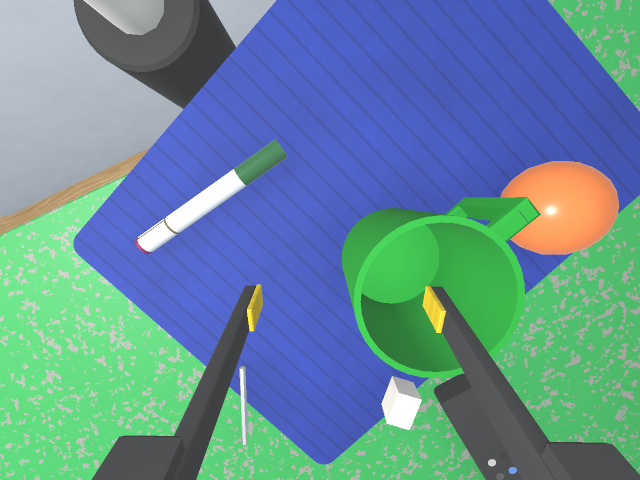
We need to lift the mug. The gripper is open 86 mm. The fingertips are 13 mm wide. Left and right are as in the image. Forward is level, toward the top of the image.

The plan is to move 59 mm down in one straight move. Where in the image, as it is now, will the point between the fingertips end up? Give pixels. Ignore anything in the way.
[337, 268]

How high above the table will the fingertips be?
33 mm

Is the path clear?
Yes.

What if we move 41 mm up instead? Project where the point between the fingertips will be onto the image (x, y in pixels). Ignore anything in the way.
[349, 330]

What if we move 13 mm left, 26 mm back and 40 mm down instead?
[319, 312]

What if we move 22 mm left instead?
[302, 294]

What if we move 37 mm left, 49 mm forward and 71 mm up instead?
[220, 204]

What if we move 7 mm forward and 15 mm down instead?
[341, 274]

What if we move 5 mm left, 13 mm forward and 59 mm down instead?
[331, 250]

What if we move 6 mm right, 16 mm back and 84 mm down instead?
[343, 278]
